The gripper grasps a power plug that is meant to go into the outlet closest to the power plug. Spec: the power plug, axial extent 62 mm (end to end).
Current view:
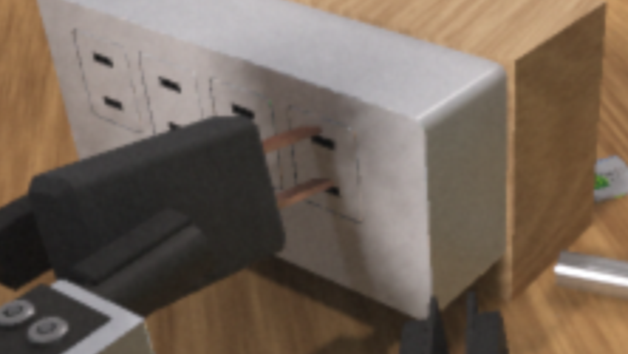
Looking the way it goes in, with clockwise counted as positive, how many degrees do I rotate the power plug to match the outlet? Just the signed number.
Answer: +17

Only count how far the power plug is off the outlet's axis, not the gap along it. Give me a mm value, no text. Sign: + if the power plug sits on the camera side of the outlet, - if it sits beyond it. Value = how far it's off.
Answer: 2.4

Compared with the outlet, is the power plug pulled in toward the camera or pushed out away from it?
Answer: Pulled in

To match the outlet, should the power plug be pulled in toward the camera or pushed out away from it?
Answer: Pushed out

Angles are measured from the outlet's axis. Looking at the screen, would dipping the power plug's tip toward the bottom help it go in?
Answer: No

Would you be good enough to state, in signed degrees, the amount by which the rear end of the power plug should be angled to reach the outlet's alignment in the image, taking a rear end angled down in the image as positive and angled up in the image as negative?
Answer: +8°

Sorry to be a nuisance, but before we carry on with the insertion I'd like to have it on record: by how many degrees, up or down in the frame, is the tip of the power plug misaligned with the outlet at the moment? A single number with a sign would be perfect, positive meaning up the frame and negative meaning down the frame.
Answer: -8°

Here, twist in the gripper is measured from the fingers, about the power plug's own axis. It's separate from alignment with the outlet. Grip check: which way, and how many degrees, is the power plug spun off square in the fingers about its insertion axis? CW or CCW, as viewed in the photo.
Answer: CCW 16°

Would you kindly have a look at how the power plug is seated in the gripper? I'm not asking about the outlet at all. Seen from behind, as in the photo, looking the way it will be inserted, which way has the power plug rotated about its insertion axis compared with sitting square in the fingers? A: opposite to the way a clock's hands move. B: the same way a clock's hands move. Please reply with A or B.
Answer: A

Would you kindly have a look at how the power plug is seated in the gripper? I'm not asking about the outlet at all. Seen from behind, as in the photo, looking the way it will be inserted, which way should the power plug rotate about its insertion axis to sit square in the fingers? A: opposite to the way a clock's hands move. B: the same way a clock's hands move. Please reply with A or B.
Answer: B

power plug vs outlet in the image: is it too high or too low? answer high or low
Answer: high
